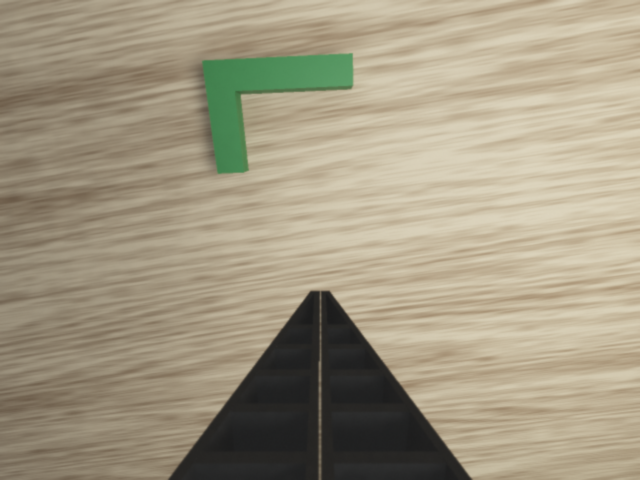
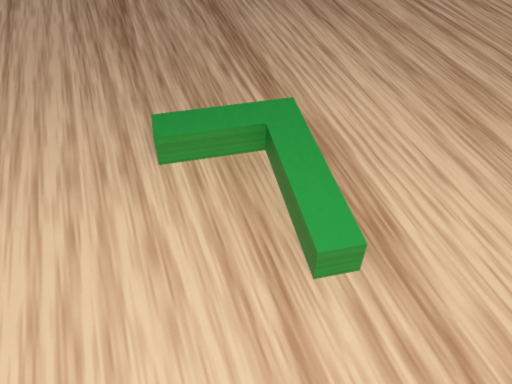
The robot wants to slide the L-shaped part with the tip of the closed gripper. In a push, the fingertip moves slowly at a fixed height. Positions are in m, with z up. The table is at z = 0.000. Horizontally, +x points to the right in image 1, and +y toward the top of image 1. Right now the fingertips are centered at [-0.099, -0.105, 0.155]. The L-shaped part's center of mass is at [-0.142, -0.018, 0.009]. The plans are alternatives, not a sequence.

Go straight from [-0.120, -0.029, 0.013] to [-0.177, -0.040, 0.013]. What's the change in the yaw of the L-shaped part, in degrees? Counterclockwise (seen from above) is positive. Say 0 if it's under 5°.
-8

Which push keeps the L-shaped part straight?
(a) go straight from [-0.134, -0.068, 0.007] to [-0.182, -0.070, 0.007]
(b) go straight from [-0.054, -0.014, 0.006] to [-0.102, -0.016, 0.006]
(b)

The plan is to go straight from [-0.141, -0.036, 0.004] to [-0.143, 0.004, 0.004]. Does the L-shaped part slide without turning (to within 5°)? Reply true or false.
true

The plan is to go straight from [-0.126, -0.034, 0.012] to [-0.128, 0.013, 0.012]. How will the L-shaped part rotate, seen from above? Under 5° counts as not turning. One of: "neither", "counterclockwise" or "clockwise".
counterclockwise

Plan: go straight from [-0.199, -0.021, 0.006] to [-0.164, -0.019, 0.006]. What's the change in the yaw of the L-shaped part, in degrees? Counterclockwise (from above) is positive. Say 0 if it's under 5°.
0

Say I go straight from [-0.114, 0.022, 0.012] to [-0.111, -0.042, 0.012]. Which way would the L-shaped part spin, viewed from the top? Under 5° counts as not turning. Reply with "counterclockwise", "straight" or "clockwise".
clockwise

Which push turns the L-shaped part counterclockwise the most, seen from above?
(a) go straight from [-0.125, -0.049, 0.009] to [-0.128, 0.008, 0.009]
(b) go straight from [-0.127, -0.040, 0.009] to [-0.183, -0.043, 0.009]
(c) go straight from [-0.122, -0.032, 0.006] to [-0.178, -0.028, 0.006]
(a)

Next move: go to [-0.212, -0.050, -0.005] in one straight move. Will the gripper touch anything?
Yes.

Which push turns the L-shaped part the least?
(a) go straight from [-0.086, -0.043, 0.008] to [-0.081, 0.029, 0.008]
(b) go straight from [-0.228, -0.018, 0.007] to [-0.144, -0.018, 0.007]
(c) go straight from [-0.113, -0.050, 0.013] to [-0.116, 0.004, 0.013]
(b)
